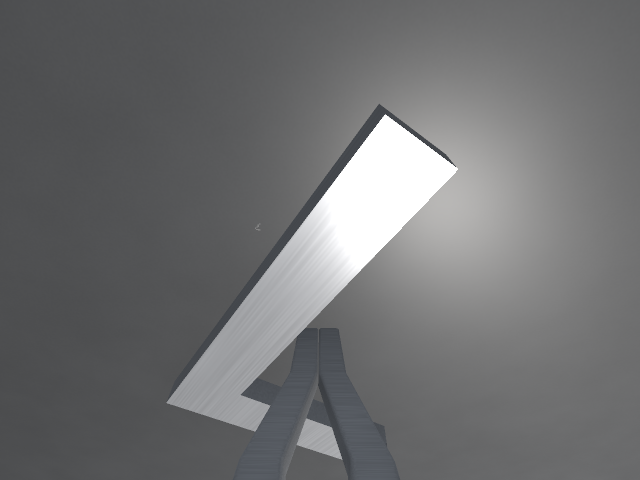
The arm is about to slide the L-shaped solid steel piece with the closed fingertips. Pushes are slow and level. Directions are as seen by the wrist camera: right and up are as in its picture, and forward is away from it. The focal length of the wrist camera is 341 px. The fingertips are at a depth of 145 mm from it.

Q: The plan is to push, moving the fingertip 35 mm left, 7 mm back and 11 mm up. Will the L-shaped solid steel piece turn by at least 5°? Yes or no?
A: Yes
